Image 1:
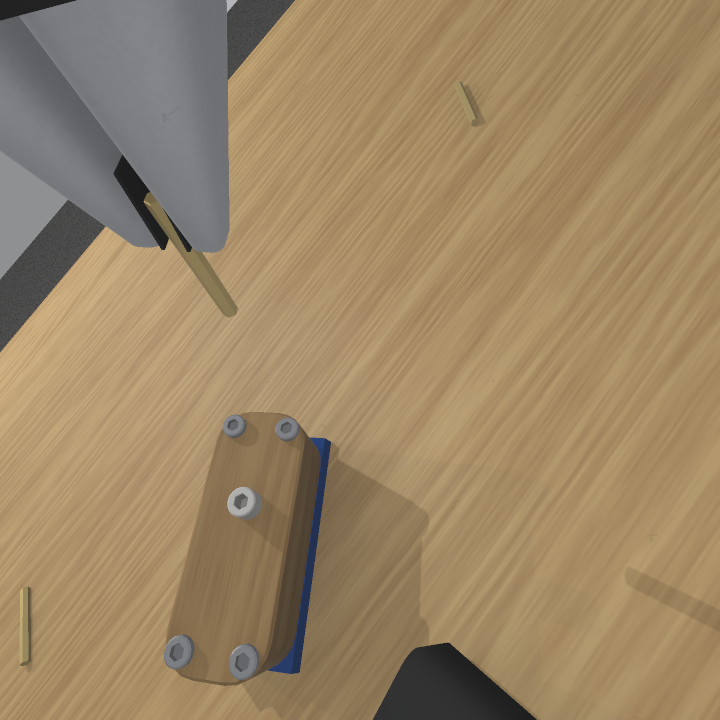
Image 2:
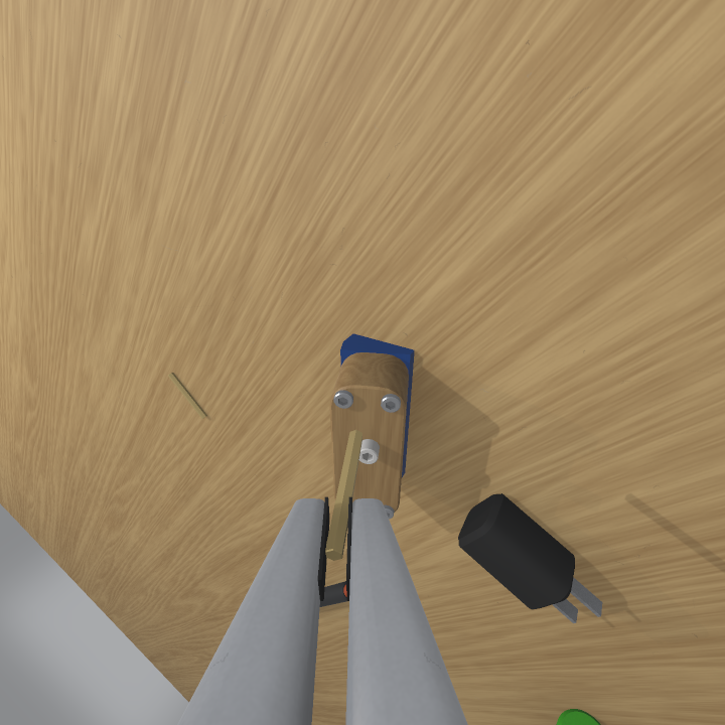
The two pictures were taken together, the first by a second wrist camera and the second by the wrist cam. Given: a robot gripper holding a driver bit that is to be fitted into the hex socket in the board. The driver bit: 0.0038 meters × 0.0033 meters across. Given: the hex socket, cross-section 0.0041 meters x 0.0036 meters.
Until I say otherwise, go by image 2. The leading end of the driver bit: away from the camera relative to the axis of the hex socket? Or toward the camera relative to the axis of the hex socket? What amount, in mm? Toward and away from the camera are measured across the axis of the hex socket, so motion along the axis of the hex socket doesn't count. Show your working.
Image 2: tip at (356, 434), hex socket at (367, 457)
Image 1: tip at (230, 311), hex socket at (240, 501)
Let g be the gap along the axis, d the offset away from image 2's camera, and s the offset to the right in image 2
s ≈ -4.6 mm
In image 2 it looks -5.1 mm out along the axis: 0.7 g + 0.71 d + 0.01 s = -5.1
In image 1 it looks -37.4 mm across the axis (down is positive): 0.99 d - 0.17 s = -37.4
Solving: g = 31.9 mm, d = -38.6 mm
So: toward, 38.6 mm
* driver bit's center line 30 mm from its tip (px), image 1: (167, 217)
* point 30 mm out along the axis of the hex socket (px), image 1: (185, 475)
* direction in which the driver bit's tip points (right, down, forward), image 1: [0.11, 0.45, 0.89]
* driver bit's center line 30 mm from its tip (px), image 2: (337, 534)
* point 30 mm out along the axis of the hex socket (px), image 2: (355, 525)
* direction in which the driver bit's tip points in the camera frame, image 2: [0.11, -0.54, 0.84]
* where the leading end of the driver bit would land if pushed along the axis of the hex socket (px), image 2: (370, 368)
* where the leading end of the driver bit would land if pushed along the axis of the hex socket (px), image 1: (272, 370)
